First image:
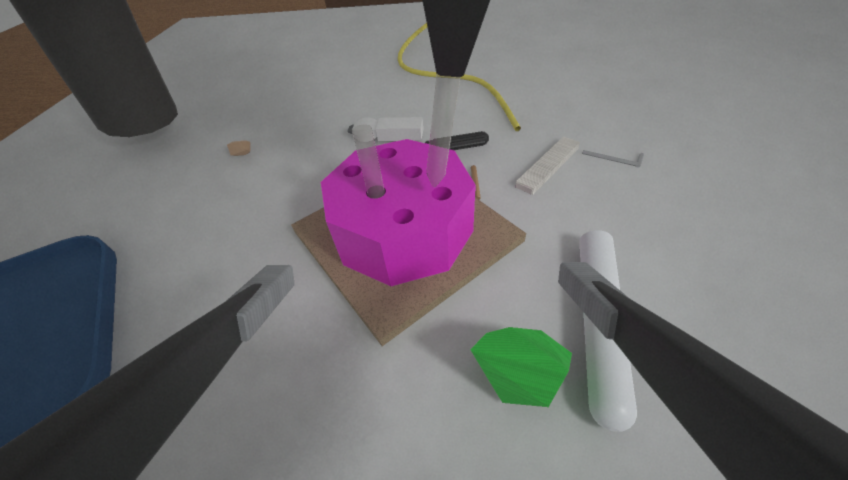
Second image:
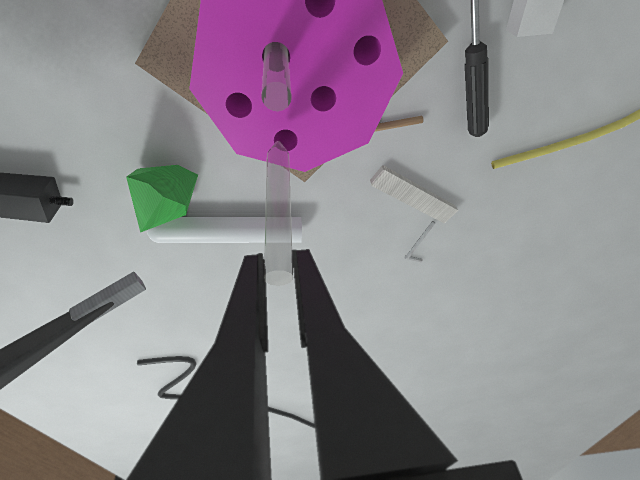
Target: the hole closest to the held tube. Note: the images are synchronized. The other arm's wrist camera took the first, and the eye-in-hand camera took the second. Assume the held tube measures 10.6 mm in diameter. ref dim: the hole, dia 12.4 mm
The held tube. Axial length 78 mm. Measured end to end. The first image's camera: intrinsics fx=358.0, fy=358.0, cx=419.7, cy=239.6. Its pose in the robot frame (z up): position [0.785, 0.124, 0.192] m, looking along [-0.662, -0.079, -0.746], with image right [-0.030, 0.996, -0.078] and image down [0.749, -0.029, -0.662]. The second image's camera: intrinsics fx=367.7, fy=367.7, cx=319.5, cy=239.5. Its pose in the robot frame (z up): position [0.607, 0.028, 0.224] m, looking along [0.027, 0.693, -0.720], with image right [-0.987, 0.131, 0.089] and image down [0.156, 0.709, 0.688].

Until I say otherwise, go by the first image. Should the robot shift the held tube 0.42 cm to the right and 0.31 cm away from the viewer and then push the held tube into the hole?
Not yet. Swing the held tube's tail end 8° to the left and 2° away from the viewer, pivoting on its tip. Then make that move, and guide it straight in.
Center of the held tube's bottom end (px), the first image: [434, 185]
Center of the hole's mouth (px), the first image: [441, 193]
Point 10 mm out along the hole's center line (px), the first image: [441, 180]
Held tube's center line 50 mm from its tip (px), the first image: [444, 105]
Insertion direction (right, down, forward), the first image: [0.08, 0.66, 0.75]
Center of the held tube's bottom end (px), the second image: [278, 143]
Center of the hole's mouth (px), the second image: [285, 140]
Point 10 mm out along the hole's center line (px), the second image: [286, 150]
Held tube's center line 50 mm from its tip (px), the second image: [278, 220]
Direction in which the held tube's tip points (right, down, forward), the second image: [-0.07, -0.79, 0.61]
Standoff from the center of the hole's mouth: 0.89 cm
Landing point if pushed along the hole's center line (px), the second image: [277, 134]
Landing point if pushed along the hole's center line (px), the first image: [434, 197]
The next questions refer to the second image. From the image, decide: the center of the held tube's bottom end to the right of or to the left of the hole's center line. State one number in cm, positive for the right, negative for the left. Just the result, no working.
-0.39
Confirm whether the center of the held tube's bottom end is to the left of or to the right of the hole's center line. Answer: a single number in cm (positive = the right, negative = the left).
-0.39
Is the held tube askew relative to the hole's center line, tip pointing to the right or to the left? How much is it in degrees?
0°
